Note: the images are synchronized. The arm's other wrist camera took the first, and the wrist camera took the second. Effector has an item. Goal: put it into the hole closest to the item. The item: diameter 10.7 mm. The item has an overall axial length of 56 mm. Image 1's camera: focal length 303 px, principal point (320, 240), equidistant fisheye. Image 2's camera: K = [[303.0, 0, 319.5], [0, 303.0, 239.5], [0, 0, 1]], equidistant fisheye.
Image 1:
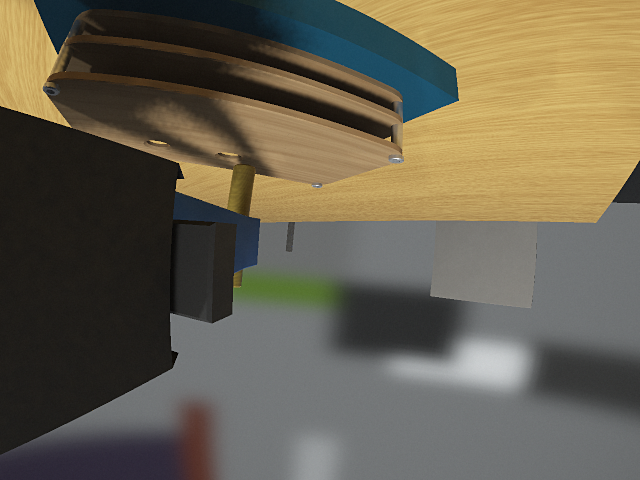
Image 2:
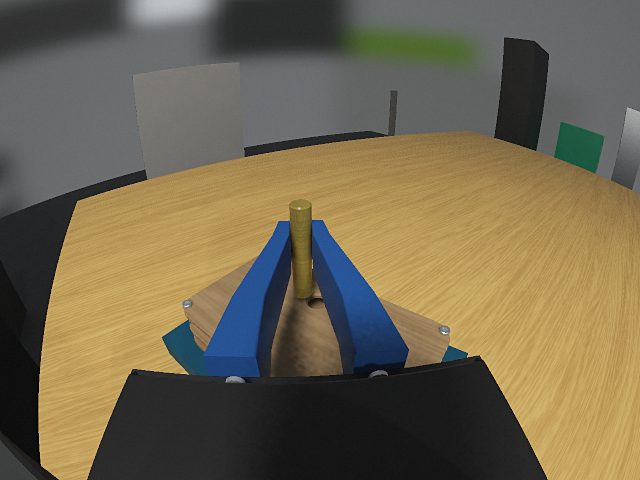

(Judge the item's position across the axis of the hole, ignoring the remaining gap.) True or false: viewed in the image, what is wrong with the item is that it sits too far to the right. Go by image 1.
True

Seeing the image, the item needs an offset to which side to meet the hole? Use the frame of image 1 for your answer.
The left

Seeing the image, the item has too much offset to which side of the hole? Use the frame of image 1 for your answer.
The right
